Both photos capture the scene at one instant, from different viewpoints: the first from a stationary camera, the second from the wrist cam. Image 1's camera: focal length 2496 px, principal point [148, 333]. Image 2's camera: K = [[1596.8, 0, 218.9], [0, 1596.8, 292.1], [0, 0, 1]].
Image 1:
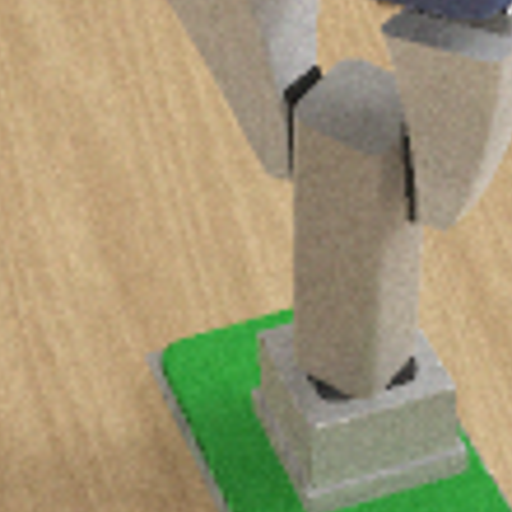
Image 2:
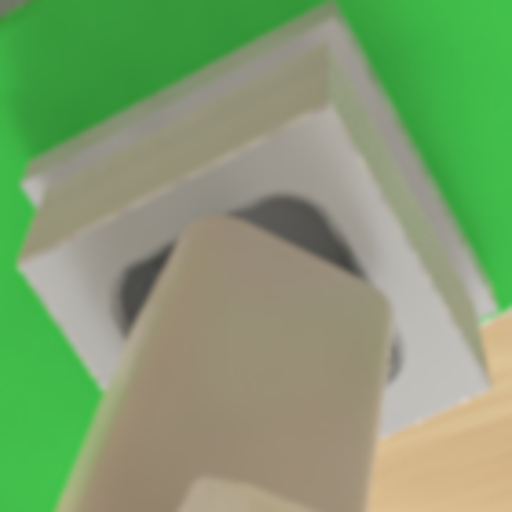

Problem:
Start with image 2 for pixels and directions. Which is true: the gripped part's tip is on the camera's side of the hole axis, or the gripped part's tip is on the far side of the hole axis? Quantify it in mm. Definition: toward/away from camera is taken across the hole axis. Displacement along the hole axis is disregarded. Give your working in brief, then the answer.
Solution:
Image 2: tip at [256, 338], hole at [257, 328]
Image 1: tip at [354, 351], hole at [355, 358]
Let g be the gap along the axis, d the offset away from image 2's camera, and s the offset to the right in image 2
s ≈ -0.1 mm
In image 2 it looks 1.1 mm out along the axis: 0.47 g + 0.88 d = 1.1
In image 1 it looks 1.6 mm out along the axis: 0.74 g - 0.15 d + 0.66 s = 1.6
Solving: g = 2.3 mm, d = 0.0 mm
=> 0.0 mm
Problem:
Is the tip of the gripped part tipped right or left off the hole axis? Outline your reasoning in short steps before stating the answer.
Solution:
Tip at [256, 338]
20 mm back along its center line: [225, 449]
If it were straight, that would be at [250, 438]
The difference has a component of 25.3 px left
At about 10.55 px/mm, that's 25.3 / 10.55 = 2.4 mm
Its back end leans asin(2.4 / 20) = 7° that way, so its tip points right
=> Right
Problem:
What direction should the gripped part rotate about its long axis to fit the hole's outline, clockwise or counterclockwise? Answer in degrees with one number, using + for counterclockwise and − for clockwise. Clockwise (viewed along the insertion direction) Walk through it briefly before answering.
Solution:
Across its tip, its midline runs from [153, 288] to [357, 388]
Matched to the hole, that would run from [199, 247] to [310, 425]
So it's rolled about 35° counterclockwise
=> -35
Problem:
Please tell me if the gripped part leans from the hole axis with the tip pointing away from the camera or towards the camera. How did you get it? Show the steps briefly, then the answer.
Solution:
Tip at [256, 338]
20 mm back along its center line: [225, 449]
If it were straight, that would be at [250, 438]
The difference has a component of 13.8 px away from the camera
At about 8.98 px/mm, that's 13.8 / 8.98 = 1.5 mm
Its back end leans asin(1.5 / 20) = 4° that way, so its tip points towards the camera
=> Towards
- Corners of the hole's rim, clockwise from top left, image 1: [290, 340], [383, 314], [421, 376], [325, 404]
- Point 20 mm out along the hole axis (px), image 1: [352, 295]
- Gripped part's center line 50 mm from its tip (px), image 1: [359, 208]
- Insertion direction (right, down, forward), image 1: [0.09, 0.75, 0.66]
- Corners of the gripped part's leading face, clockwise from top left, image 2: [200, 199], [412, 304], [307, 466], [110, 371]
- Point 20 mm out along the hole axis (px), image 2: [252, 425]
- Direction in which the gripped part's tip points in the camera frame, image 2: [0.17, -0.50, 0.85]
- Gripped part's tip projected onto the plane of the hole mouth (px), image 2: [257, 328]
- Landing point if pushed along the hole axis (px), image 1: [355, 358]
